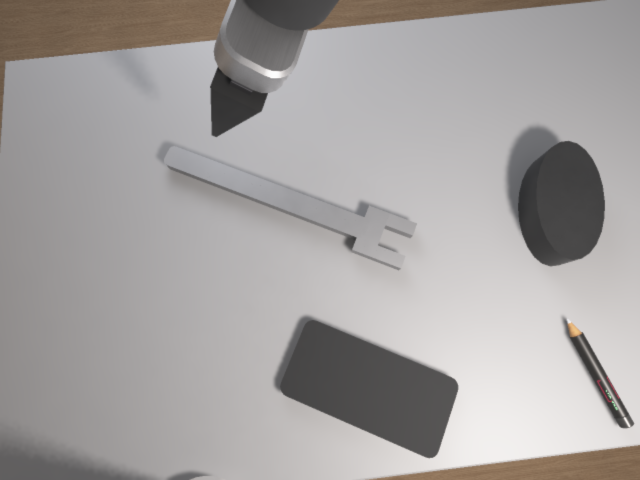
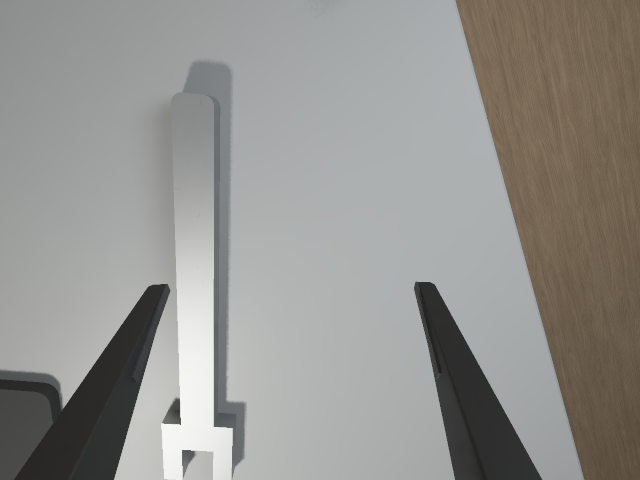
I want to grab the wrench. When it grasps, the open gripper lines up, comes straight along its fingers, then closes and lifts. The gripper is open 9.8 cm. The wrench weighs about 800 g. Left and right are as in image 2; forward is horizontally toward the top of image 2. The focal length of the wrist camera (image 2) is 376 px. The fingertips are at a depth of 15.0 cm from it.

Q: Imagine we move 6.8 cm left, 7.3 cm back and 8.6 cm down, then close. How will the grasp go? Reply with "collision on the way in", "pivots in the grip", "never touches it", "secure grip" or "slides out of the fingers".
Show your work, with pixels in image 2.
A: Open fingertips: (128, 330) and (274, 328)
Their height above the table: 0.9 cm
Way in: clear.
The fingers overlap it by 0.6 cm from their tips.
Width at the pads: 2.3 cm
Once gripped, the pads press on it about 5° from head-on.
Weight: about 800 g
Center of mass: (198, 333)
The pads can hold that.
Answer: secure grip
